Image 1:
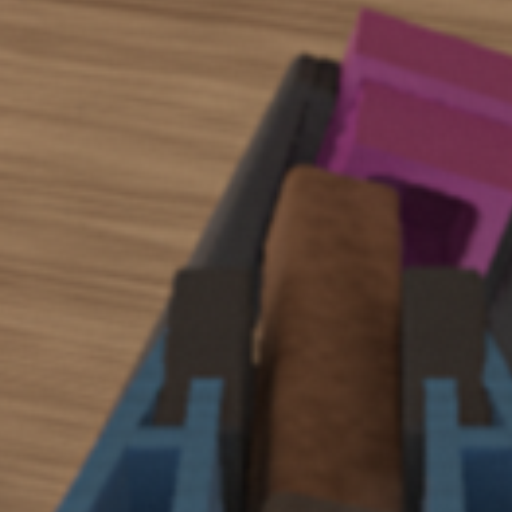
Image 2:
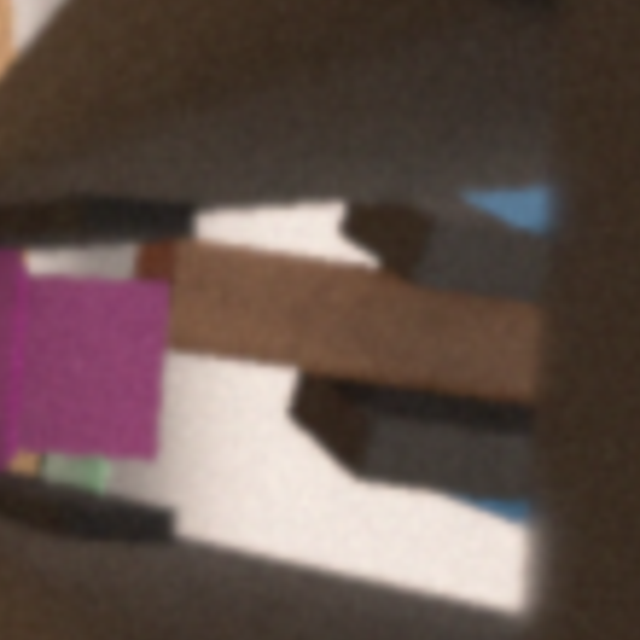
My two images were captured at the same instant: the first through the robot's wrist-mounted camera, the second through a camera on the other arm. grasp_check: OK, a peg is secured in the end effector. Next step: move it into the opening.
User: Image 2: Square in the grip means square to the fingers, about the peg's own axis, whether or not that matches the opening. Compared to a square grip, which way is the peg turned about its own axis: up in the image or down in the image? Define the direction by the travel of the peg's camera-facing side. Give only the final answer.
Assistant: up

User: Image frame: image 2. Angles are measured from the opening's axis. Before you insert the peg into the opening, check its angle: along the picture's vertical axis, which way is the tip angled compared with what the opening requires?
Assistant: Up

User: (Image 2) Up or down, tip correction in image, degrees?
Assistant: Down 4°

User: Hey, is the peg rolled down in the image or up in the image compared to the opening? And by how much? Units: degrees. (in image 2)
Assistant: down, 2 degrees
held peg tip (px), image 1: [332, 223]
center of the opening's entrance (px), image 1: [409, 237]
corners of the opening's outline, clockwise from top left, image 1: [371, 172], [483, 208], [445, 301], [336, 267]
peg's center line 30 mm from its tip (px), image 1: [325, 443]
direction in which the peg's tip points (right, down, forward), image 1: [0.00, -0.58, 0.82]
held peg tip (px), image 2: [150, 291]
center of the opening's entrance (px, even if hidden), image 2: [131, 369]
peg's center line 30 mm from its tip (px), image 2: [491, 342]
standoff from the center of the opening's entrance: 0.001 m
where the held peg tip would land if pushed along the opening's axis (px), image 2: [138, 290]
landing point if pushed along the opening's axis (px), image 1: [333, 217]

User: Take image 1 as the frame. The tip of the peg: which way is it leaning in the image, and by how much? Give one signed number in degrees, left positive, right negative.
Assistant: 4°
